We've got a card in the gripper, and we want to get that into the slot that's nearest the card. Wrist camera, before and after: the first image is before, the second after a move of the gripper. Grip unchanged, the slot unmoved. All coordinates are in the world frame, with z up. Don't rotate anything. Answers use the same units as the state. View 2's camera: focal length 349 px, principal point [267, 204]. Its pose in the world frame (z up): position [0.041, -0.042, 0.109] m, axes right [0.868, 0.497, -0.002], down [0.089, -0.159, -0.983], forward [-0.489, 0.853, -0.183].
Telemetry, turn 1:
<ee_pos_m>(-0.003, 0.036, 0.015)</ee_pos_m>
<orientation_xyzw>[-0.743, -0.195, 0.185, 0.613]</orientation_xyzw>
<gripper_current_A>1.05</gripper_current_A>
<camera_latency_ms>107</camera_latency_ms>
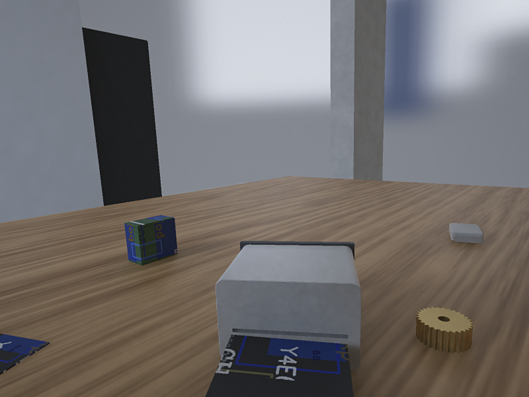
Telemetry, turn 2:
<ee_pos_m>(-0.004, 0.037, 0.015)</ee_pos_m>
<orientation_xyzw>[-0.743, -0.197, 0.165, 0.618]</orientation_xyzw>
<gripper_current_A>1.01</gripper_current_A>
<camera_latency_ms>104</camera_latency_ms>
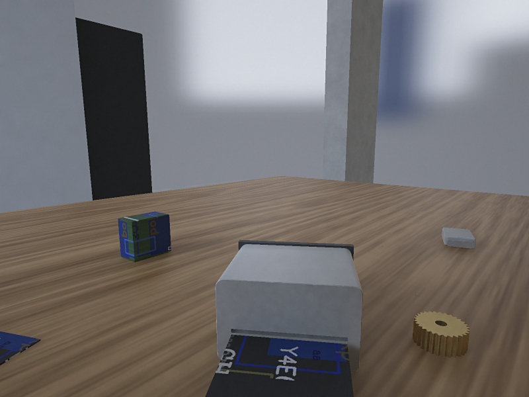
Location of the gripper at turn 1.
(-0.003, 0.036, 0.015)
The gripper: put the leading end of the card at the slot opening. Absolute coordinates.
(-0.005, 0.039, 0.016)
